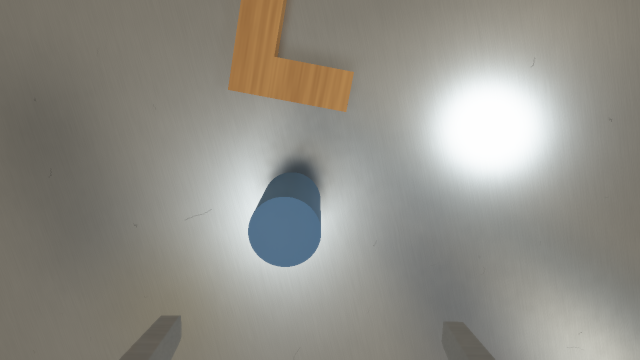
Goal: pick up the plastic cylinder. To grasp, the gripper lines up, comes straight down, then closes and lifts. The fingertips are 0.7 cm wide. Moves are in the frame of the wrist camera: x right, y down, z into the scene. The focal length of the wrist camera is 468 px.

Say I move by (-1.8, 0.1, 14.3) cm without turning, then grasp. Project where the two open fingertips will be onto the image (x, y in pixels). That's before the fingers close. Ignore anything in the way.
(223, 248) and (344, 250)

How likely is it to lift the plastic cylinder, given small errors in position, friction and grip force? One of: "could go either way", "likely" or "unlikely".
could go either way

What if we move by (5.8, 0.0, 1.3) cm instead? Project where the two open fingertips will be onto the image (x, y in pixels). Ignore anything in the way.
(395, 311) and (630, 316)

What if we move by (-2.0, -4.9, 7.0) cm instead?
(183, 154) and (349, 158)

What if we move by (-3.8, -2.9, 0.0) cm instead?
(34, 214) and (296, 221)

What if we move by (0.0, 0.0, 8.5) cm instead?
(238, 265) and (392, 269)

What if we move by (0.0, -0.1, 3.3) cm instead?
(211, 291) and (416, 296)

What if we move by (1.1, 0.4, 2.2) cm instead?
(239, 317) and (460, 322)
